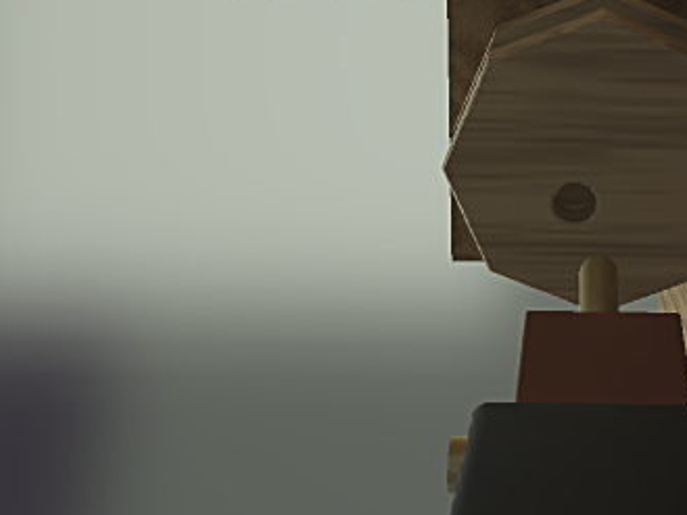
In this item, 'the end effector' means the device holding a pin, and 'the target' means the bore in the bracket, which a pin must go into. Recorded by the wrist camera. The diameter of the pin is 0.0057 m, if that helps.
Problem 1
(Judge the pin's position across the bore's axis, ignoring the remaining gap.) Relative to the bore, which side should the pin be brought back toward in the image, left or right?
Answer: Left
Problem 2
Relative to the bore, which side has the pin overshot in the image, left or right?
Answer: Right
